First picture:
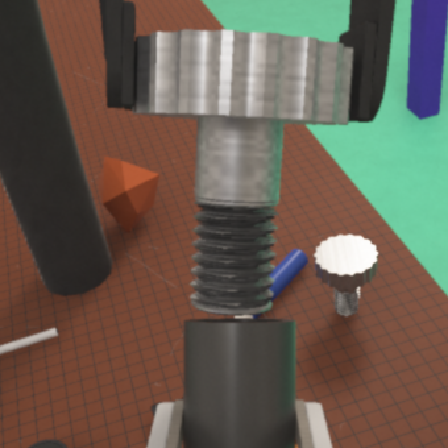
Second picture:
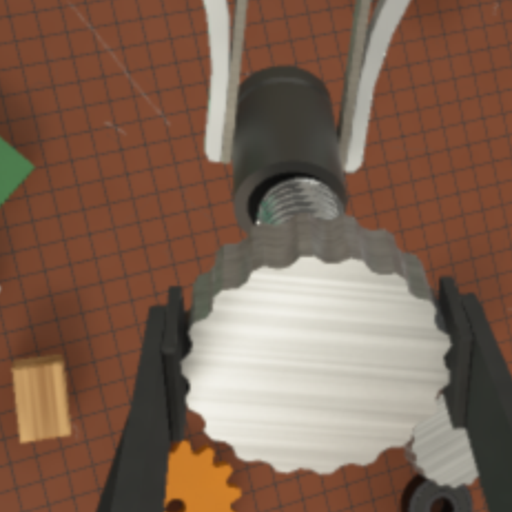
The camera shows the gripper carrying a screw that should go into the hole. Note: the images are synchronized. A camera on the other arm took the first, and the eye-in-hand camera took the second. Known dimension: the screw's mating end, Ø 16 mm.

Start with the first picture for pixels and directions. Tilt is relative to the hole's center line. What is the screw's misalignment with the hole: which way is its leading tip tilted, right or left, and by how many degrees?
Left, 3 degrees

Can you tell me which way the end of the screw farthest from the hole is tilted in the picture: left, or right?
Right

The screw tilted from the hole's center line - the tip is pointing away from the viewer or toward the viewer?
away

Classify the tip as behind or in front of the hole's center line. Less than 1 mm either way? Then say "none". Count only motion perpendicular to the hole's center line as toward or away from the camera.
none

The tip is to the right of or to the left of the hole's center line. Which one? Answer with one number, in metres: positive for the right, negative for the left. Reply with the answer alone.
-0.0016

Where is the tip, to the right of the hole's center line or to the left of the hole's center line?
left

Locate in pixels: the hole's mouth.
(239, 320)

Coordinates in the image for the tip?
(231, 305)

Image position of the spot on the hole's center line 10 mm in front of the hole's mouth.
(239, 267)

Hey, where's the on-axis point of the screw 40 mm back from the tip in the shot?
(242, 87)

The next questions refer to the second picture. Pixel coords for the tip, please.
(300, 214)

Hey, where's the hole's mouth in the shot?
(290, 205)

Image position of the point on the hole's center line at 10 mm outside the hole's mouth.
(294, 242)

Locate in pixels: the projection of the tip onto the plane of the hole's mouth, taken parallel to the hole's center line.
(299, 205)

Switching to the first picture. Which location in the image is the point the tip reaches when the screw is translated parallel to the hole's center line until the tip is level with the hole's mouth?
(231, 320)
